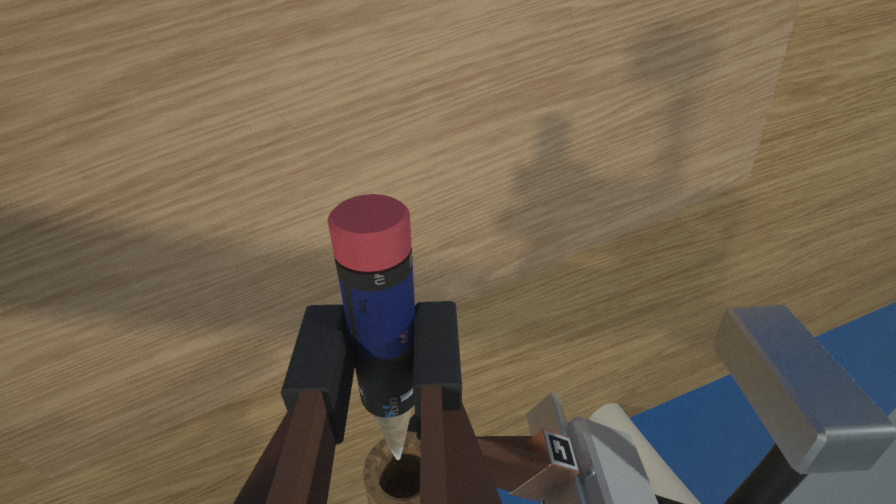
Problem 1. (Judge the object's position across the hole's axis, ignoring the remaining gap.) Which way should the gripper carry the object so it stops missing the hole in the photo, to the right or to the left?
It should carry it to the right.

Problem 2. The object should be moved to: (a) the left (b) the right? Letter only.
b

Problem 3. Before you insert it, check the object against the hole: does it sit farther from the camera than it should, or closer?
Farther

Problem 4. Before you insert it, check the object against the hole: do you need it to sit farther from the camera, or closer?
Closer
